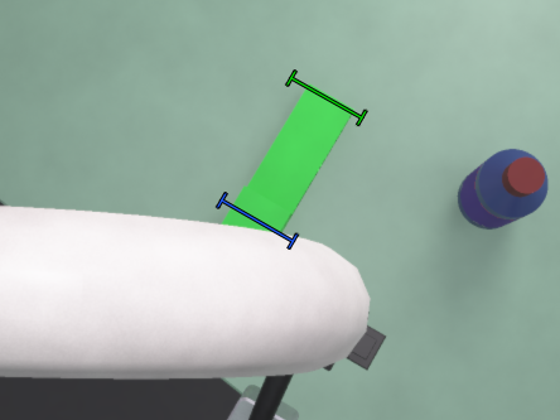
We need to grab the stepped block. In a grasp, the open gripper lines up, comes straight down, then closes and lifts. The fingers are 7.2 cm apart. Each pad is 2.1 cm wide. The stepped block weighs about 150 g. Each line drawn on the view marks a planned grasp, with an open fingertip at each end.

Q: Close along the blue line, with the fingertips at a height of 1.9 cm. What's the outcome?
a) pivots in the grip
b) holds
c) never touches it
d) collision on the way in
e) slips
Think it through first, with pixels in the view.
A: Open fingertips: (221, 200) and (292, 241)
Way in: clear.
The fingers overlap it by 1.9 cm from their tips.
Width at the pads: 4.6 cm
Once gripped, the pads press on it head-on.
Weight: about 150 g
Center of mass: (278, 184), 3.8 cm horizontally from the middle of where it's gripped
The pads can hold that.
Answer: b
